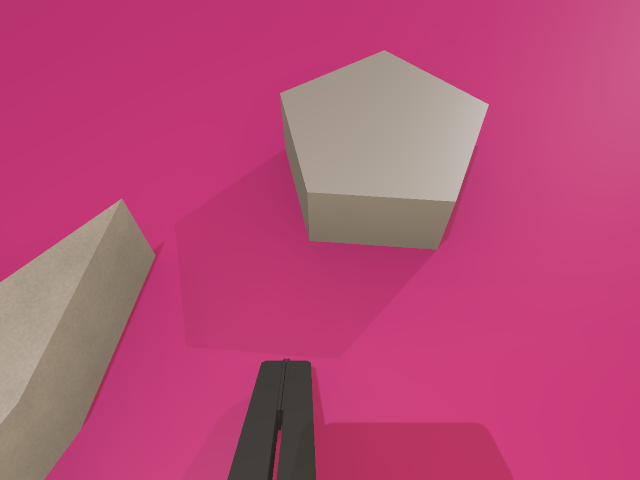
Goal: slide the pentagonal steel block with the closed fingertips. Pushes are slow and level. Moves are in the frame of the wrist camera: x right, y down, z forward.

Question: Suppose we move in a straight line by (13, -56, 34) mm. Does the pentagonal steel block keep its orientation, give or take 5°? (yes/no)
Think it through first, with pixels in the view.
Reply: The push goes from (287, 368) to (331, 177).
In the view, it goes mostly up.
The center of mass is at (378, 151). Projected to the push's height, it's at (376, 167).
The push's line passes left of the center of mass.
Pushing up, left of the center of mass, turns it clockwise.
Answer: no

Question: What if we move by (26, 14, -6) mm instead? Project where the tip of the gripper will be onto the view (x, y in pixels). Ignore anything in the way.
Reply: (387, 430)
